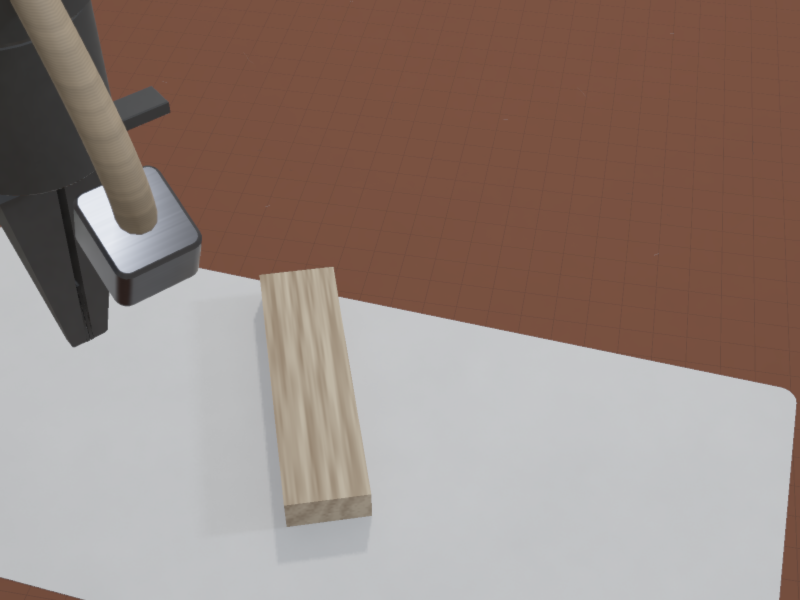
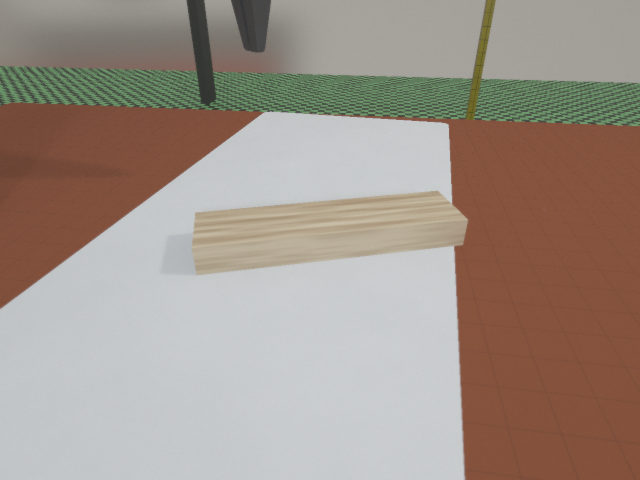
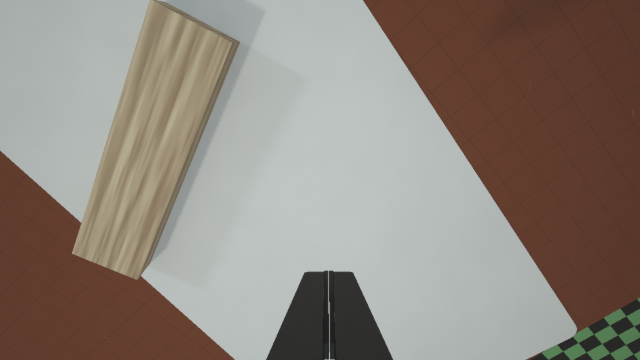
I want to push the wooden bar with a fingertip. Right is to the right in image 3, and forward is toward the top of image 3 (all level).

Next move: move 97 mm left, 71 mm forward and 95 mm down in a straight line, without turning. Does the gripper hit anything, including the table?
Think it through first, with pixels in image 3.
Path of the gripper's tip: (328, 276) to (148, 56)
Height above the table: 97 mm to 2 mm
After 129 mm, a finger hits the wooden bar at (169, 75).
Answer: Yes.
